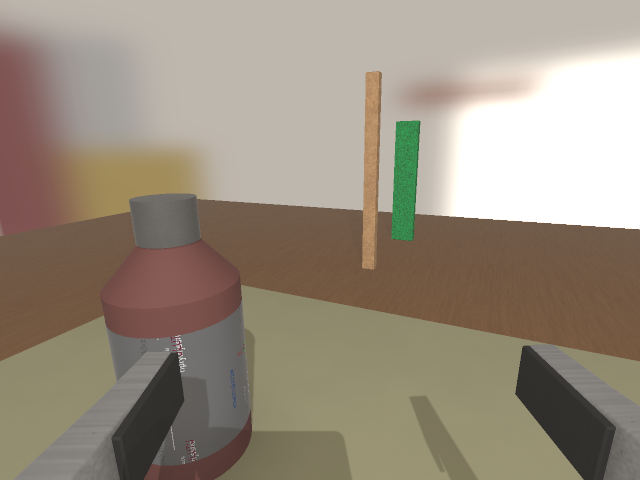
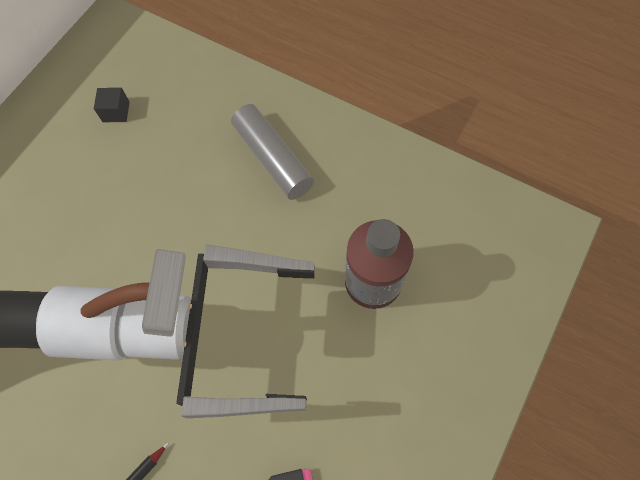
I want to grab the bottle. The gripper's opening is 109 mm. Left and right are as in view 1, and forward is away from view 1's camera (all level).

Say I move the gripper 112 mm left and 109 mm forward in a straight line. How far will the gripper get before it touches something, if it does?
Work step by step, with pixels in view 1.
Path of the gripper's tip: (350, 373) to (156, 265)
Height above the table: 83 mm to 83 mm
After 43 mm, a finger hits the bottle at (129, 310).
Answer: About 43 mm
